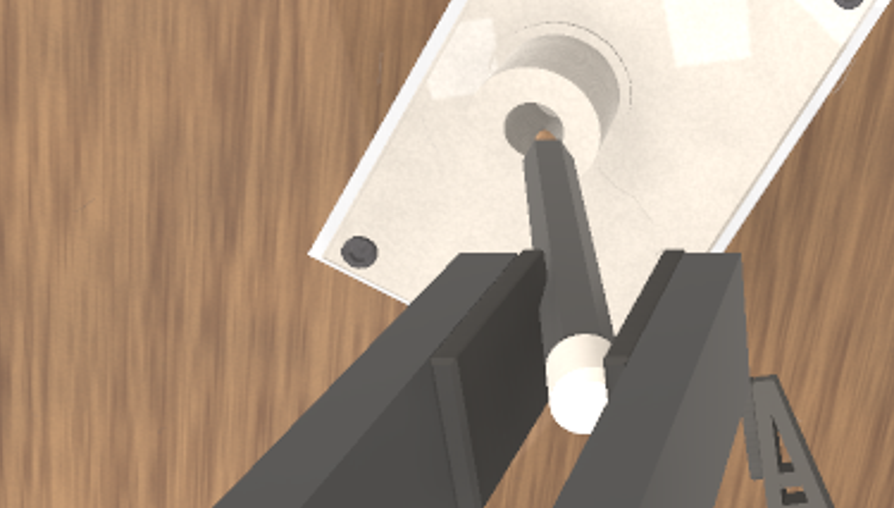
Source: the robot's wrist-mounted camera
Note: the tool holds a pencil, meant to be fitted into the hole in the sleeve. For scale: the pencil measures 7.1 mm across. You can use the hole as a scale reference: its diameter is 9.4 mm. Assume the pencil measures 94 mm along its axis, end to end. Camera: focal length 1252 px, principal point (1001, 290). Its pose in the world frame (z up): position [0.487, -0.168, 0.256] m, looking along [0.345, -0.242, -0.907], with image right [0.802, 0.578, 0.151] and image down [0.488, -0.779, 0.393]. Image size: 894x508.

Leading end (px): (543, 129)
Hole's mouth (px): (534, 130)
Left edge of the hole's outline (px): (504, 131)
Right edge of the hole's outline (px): (563, 129)
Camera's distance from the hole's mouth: 22.1 cm
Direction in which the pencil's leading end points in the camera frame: [-0.36, -0.38, 0.85]
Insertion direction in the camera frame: [-0.15, -0.39, 0.91]
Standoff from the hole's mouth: 8.7 mm
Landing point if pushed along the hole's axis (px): (552, 115)
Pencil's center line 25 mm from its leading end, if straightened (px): (511, 179)

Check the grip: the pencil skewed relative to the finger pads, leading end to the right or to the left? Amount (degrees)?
18° left

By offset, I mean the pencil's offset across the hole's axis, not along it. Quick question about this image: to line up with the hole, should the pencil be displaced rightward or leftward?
It should be displaced leftward.

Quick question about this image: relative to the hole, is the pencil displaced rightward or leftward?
It's displaced rightward.

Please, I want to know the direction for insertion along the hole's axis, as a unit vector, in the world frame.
[0.00, 0.00, -1.00]

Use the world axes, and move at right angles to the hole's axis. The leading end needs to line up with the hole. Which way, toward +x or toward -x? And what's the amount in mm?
1.3 mm -x

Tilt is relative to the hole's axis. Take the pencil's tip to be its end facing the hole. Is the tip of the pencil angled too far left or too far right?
Too far left

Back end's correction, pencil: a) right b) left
b

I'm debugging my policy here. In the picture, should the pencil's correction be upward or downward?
Downward

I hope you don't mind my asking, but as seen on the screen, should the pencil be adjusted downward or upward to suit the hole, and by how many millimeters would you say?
Downward, 2.4 mm
